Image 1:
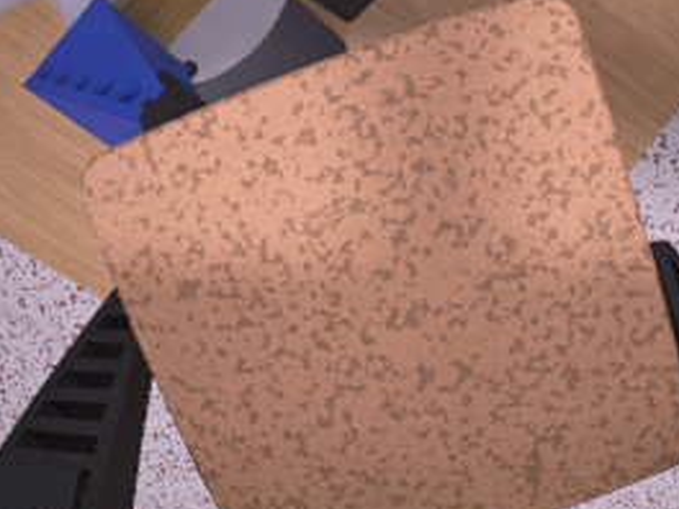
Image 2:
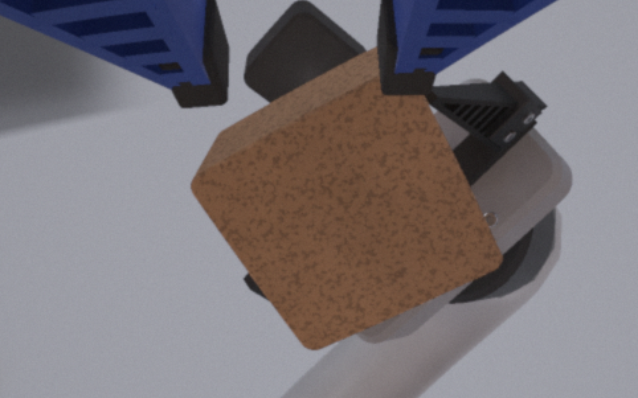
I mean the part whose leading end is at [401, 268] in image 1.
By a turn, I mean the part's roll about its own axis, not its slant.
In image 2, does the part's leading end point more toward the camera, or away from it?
Toward

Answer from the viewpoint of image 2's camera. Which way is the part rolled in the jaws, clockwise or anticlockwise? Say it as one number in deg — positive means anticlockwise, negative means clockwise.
-19
